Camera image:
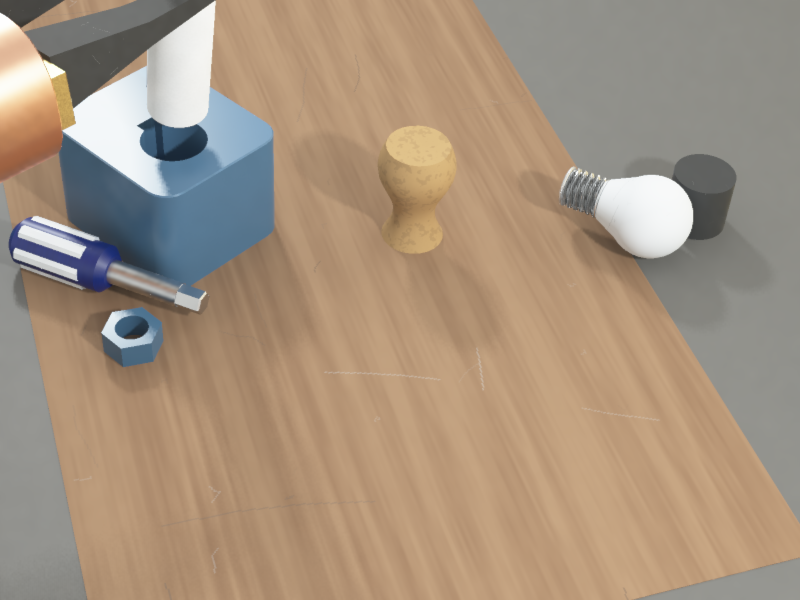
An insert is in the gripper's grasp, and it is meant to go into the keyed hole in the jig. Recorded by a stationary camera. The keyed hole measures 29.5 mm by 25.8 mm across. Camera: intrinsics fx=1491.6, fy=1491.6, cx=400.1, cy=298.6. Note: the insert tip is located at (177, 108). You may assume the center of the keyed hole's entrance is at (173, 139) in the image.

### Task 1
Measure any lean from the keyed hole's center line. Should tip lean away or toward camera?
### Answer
toward

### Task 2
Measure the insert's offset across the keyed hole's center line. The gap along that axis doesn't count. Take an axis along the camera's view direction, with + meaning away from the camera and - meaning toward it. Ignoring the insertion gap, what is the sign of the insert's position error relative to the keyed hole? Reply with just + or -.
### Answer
+

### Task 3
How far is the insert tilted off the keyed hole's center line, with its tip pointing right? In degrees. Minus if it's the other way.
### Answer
-5
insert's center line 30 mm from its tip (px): (180, 47)
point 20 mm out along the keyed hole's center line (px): (170, 97)
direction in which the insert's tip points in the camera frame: [-0.15, 0.64, 0.76]

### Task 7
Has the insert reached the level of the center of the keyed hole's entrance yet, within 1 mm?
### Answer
no
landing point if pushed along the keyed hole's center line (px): (179, 134)
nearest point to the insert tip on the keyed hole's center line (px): (171, 113)
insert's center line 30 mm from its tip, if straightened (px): (172, 41)
